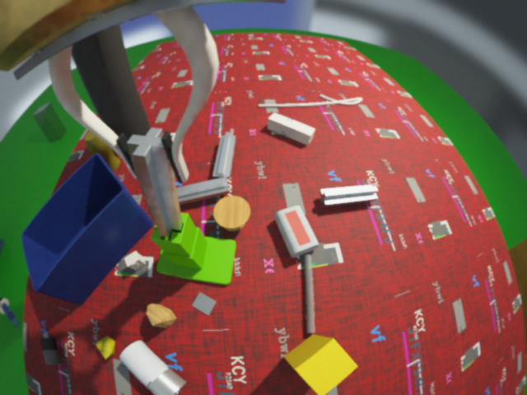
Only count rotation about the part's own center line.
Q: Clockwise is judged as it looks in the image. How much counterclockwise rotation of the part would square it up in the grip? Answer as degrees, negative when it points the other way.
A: -3

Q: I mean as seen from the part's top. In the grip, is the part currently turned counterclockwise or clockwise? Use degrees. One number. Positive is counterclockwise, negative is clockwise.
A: 3

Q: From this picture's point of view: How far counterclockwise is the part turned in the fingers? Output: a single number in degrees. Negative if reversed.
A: 3

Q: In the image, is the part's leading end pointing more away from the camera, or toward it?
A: Away

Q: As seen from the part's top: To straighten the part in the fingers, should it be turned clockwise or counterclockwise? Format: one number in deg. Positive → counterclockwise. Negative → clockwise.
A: -3
